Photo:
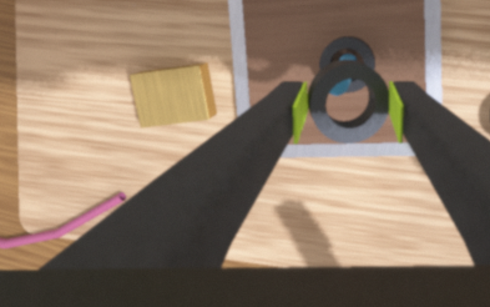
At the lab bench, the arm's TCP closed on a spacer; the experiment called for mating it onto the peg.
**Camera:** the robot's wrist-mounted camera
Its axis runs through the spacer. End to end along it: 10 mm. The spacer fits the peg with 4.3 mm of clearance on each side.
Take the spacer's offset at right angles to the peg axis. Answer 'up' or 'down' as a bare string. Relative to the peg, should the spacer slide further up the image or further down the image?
up

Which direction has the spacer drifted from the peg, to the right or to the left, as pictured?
It has drifted to the right.

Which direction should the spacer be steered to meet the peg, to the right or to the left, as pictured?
It should be steered to the left.

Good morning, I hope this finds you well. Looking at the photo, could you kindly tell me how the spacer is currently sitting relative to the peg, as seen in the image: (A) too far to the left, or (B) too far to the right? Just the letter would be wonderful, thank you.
B

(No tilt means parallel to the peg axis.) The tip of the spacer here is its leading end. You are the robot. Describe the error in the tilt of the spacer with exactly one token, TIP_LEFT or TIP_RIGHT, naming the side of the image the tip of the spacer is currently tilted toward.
TIP_LEFT

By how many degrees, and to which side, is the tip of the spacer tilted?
17° to the left
